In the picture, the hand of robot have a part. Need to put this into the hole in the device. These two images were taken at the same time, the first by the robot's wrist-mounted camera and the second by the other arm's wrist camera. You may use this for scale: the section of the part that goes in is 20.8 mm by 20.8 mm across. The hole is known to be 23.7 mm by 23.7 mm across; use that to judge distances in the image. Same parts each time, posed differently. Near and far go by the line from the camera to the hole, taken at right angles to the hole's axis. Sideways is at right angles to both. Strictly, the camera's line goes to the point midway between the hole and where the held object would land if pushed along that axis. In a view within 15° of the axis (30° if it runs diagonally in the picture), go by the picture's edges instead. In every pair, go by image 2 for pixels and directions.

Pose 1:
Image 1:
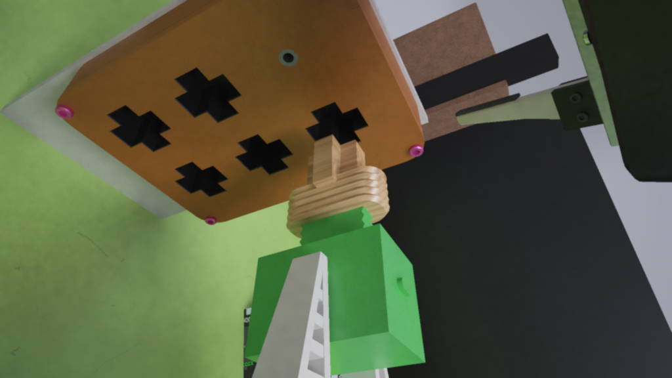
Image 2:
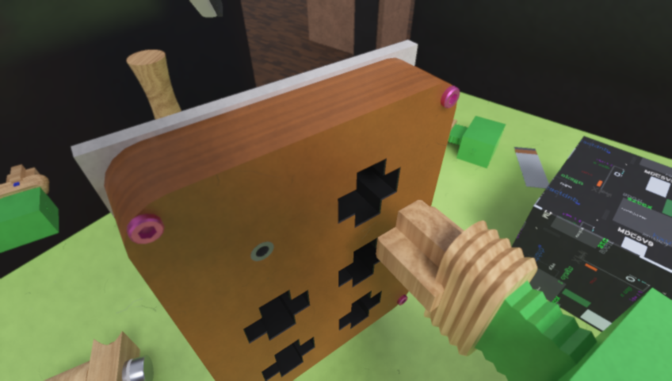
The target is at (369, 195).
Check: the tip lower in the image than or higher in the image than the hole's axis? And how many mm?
lower, 0.7 mm
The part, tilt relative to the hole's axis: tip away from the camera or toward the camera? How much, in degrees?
0°
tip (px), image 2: (403, 229)
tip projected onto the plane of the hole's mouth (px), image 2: (367, 195)
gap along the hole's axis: 16.7 mm

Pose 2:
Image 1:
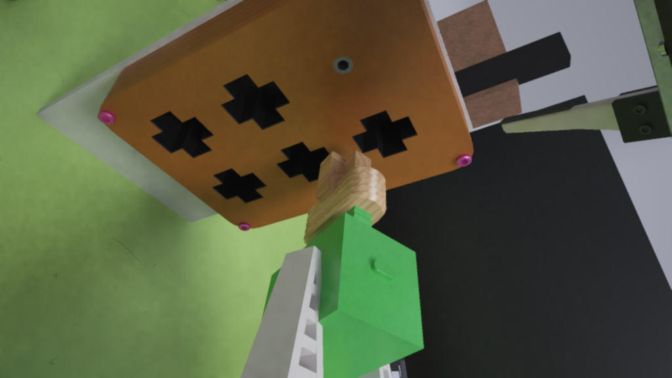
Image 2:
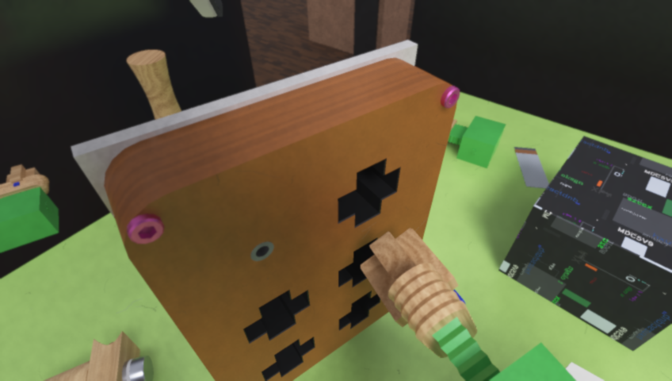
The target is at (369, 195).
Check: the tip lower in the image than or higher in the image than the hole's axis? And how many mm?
lower, 8.7 mm
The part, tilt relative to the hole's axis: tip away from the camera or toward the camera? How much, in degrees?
away, 5°
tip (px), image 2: (388, 250)
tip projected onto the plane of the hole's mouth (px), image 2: (367, 229)
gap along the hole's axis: 11.0 mm
